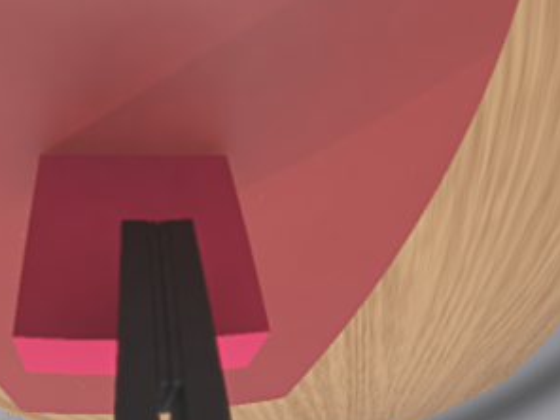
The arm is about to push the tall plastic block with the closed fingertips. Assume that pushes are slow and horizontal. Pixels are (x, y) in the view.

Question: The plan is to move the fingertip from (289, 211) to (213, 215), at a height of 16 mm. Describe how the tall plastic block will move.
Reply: It slides along with almost no turn.
